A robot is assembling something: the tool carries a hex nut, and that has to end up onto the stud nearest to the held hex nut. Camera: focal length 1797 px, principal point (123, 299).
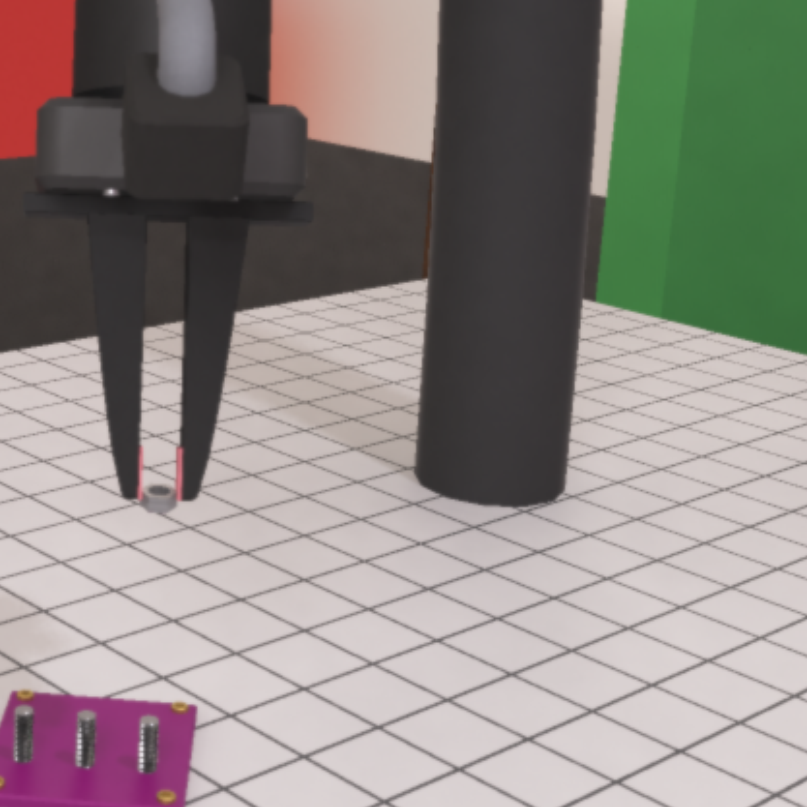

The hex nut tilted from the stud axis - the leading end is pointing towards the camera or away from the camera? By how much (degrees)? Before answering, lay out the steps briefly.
If it were straight, the hex nut would be seen about 70° from end-on
It's seen about 64° from end-on
Its upper end leans 70 - 64 = 6° towards the camera, so its leading end points away from the camera
=> away, 6°
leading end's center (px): (158, 506)
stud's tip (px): (149, 719)
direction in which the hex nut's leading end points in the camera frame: [-0.05, 0.94, 0.33]
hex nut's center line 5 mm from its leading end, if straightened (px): (158, 490)
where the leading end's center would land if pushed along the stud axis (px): (148, 716)
